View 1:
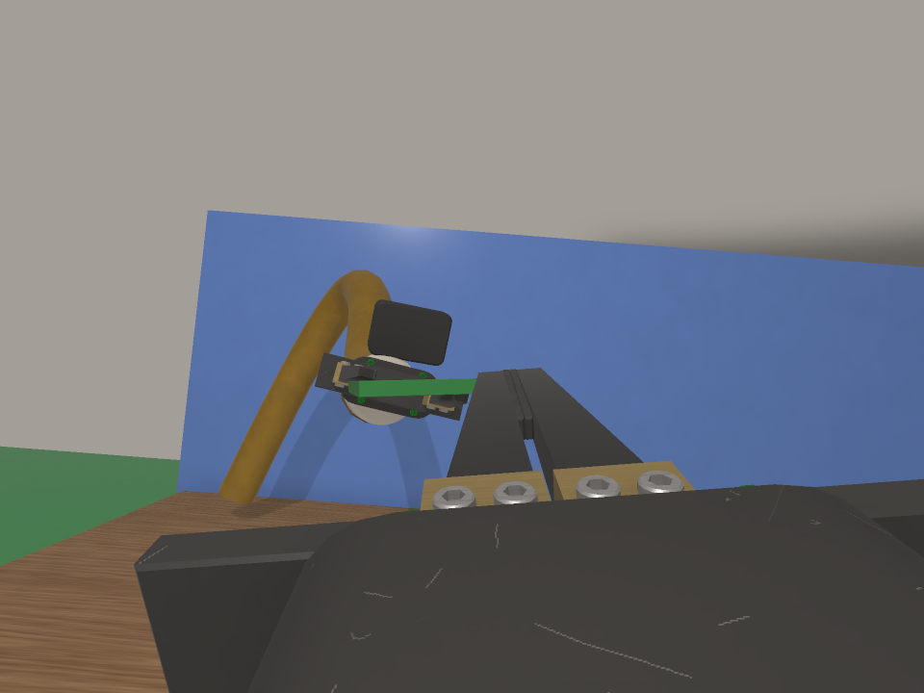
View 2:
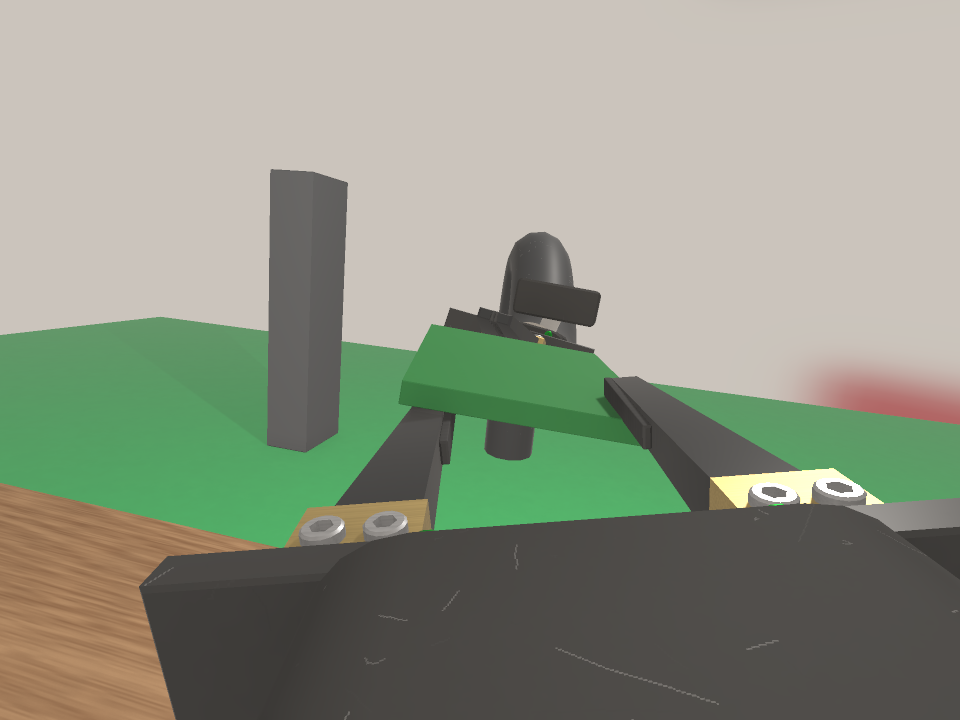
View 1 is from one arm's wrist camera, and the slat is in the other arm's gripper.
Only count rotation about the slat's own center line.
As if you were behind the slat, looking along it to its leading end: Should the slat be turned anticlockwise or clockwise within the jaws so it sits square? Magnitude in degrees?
15° anticlockwise
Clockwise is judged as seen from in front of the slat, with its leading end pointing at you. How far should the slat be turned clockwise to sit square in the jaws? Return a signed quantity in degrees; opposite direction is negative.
15
